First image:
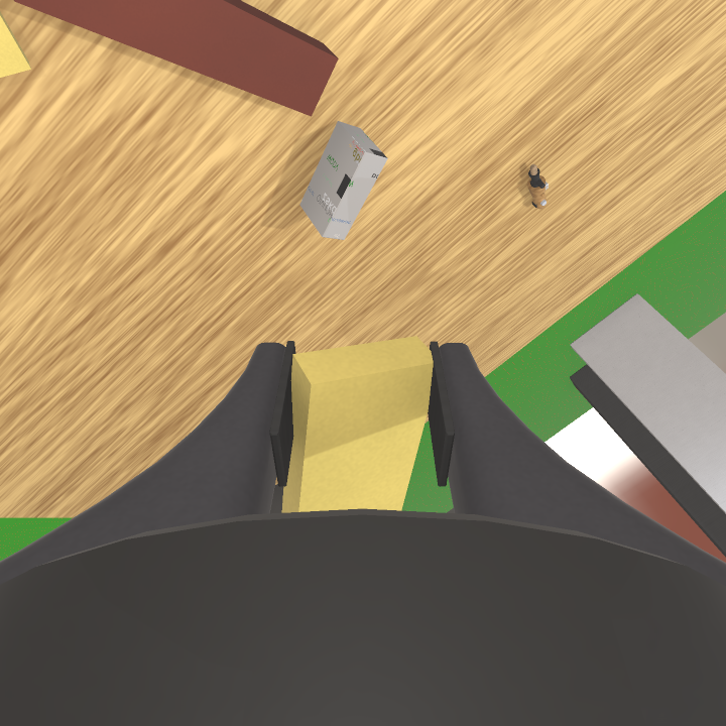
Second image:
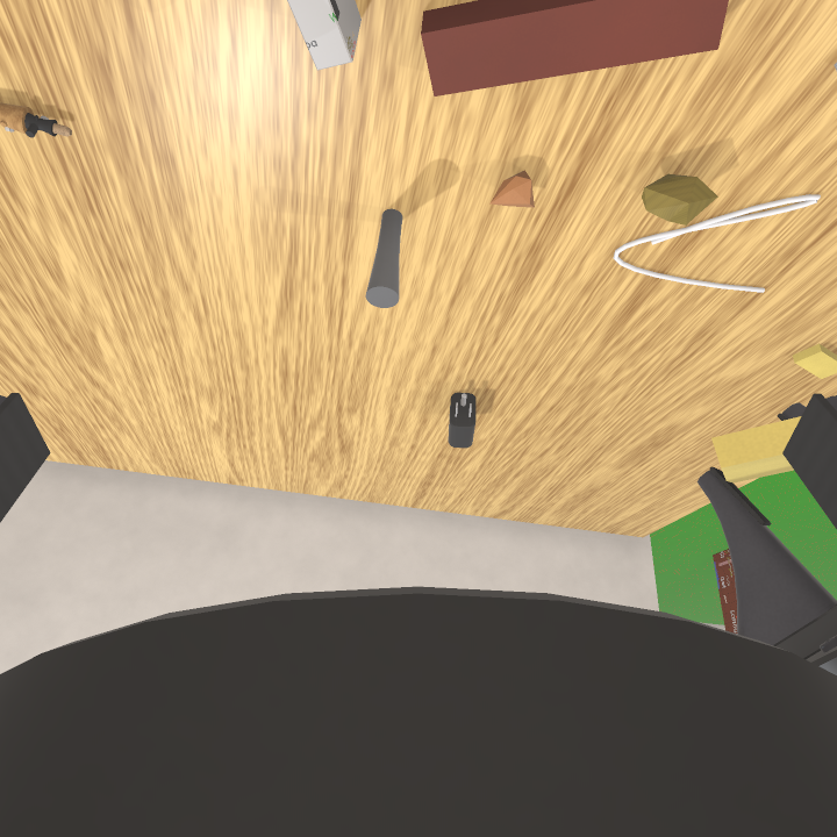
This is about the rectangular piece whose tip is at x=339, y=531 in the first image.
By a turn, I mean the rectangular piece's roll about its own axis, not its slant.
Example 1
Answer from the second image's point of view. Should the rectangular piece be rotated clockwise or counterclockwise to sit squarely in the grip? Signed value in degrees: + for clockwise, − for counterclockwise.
-25

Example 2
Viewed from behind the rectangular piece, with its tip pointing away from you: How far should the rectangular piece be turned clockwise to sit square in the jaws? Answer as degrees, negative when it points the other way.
25
